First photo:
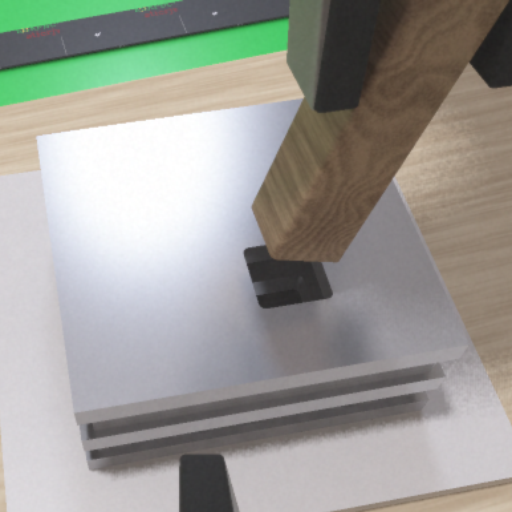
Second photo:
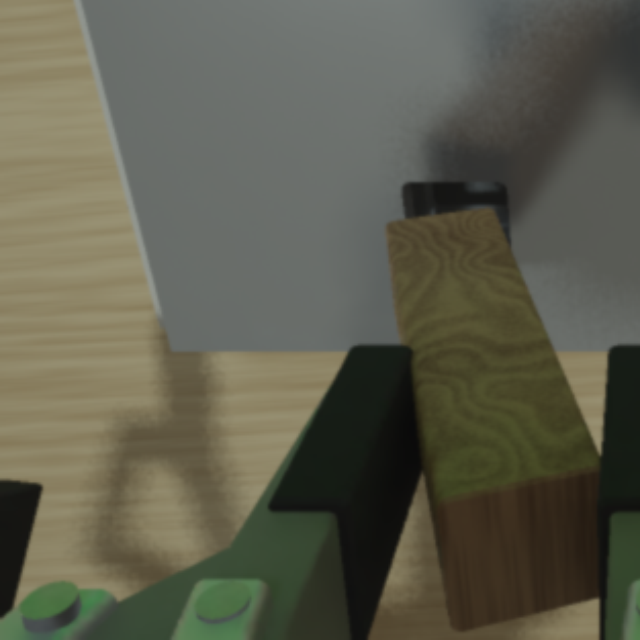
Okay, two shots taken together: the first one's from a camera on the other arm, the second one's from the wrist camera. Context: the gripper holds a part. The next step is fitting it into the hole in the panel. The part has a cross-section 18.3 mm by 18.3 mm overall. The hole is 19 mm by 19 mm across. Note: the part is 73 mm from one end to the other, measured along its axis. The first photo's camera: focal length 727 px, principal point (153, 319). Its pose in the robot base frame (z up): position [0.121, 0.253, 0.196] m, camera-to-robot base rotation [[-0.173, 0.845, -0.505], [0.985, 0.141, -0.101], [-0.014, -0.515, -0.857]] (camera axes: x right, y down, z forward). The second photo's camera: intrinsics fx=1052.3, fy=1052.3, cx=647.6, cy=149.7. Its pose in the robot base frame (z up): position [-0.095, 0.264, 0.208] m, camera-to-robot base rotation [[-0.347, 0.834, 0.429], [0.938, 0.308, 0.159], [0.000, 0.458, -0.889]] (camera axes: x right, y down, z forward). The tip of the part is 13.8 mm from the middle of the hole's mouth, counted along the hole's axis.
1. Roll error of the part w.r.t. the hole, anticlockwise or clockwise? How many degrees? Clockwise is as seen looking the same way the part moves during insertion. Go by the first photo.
0 deg
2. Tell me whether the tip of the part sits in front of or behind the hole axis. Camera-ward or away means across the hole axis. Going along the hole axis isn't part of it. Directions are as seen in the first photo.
Behind
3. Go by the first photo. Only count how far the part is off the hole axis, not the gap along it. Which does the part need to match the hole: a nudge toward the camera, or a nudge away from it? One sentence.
It needs a nudge toward the camera.
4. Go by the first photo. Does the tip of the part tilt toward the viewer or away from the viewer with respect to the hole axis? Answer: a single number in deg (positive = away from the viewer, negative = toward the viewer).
-14
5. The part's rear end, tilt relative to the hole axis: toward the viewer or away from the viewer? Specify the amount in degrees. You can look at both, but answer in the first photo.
Away, 14 deg
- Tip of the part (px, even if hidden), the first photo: (294, 234)
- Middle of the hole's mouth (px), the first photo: (287, 272)
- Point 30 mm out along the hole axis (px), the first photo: (306, 194)
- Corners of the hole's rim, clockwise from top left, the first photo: (241, 248), (312, 237), (334, 297), (260, 309)
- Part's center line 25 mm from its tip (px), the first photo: (341, 150)
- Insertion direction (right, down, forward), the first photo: [0.01, 0.52, 0.86]
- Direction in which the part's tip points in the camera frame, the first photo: [-0.26, 0.63, 0.73]
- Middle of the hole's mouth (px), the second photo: (457, 227)
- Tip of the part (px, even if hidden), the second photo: (444, 262)
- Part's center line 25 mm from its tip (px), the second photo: (465, 335)
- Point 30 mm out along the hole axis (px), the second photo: (427, 327)
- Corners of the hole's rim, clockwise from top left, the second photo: (400, 182), (506, 182), (513, 271), (411, 271)
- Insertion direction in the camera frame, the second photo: [0.00, -0.46, 0.89]
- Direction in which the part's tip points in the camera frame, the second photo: [-0.30, -0.34, 0.89]
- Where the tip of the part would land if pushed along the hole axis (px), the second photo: (457, 220)
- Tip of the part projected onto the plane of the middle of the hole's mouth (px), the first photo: (285, 267)
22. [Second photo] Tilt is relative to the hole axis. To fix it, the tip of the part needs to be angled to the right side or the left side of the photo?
It needs to be angled to the right side.
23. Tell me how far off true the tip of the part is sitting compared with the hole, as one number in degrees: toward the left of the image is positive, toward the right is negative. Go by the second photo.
14°
